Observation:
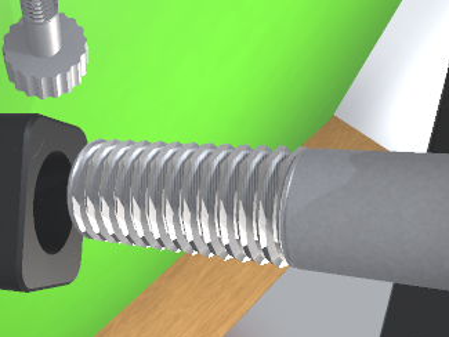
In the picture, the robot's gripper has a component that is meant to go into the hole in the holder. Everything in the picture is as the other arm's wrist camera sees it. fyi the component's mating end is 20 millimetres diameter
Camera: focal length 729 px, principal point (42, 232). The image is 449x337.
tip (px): (94, 189)
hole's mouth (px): (55, 202)
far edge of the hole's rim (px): (75, 203)
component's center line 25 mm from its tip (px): (214, 200)
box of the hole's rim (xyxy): [33, 150, 75, 254]
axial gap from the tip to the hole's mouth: 8.9 mm
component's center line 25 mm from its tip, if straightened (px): (225, 196)
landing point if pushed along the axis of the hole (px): (52, 187)
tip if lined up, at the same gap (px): (97, 205)

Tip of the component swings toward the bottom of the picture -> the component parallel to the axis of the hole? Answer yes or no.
yes

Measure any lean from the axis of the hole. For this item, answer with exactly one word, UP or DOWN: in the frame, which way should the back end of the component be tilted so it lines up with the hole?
UP

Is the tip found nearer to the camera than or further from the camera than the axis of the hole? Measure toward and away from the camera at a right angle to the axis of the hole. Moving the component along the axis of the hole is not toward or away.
nearer

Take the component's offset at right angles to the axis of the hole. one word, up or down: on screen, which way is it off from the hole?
up

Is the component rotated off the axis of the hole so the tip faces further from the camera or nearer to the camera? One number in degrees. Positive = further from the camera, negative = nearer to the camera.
13

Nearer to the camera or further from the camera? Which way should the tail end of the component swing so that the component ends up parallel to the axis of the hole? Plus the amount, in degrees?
further, 13 degrees
